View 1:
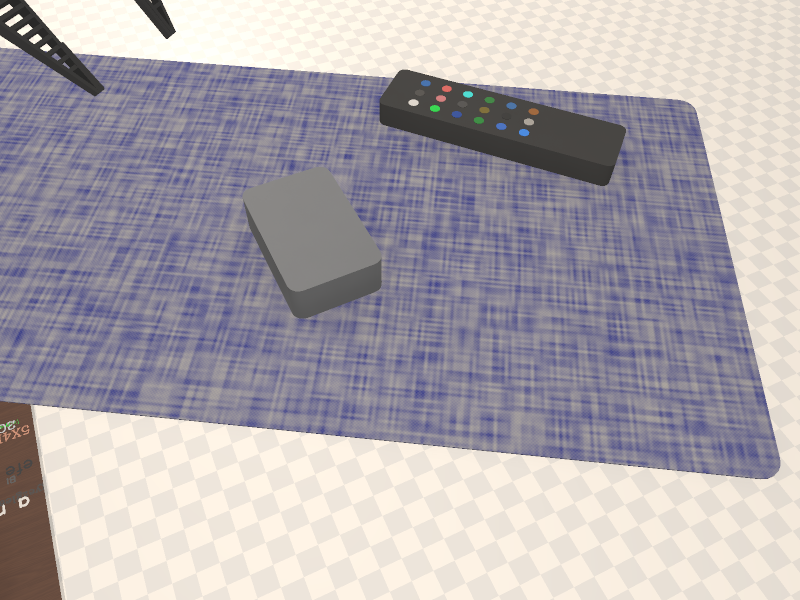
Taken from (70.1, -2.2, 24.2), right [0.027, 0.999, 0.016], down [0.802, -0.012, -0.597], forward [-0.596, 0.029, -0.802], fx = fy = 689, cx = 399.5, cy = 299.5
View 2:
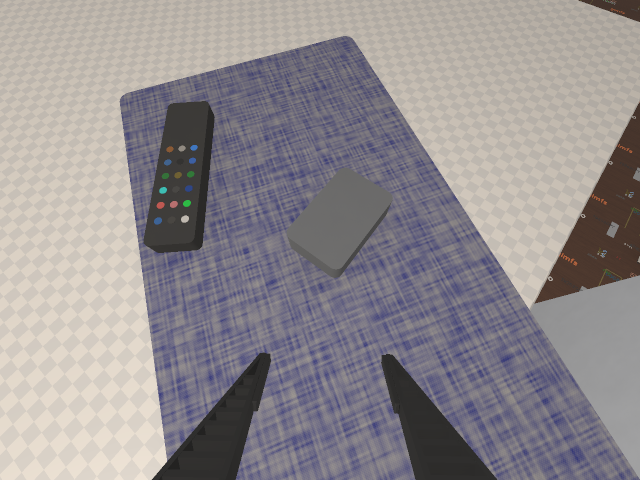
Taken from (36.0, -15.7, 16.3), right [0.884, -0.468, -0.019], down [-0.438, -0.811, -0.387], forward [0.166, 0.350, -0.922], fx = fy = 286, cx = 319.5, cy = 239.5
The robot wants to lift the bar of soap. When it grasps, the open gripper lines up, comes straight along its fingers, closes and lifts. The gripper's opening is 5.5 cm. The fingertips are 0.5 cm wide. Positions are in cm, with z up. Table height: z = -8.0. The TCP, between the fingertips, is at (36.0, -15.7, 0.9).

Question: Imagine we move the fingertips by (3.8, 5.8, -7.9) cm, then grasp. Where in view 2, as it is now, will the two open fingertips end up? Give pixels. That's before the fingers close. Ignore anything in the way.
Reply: (300, 270) and (365, 270)

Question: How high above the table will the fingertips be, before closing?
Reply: 0.9 cm

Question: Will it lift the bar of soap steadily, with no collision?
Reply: No
